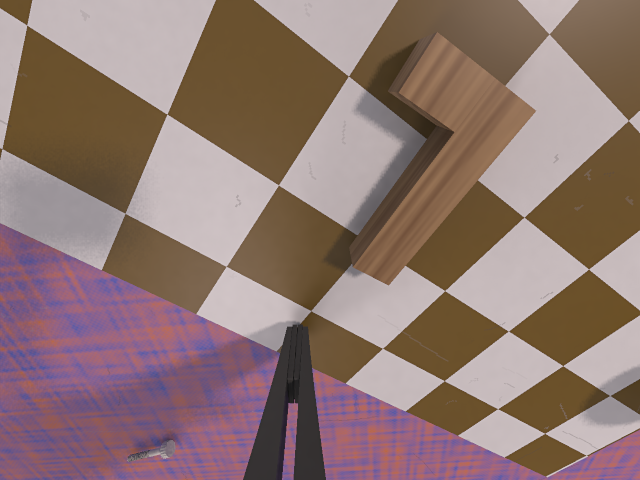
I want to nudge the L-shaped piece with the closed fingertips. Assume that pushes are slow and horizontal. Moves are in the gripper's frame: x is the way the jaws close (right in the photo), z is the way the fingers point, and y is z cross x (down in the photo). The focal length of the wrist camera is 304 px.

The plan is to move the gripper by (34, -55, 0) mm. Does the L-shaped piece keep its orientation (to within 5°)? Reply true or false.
true

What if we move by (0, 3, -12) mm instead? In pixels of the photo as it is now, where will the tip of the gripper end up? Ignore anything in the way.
(297, 360)
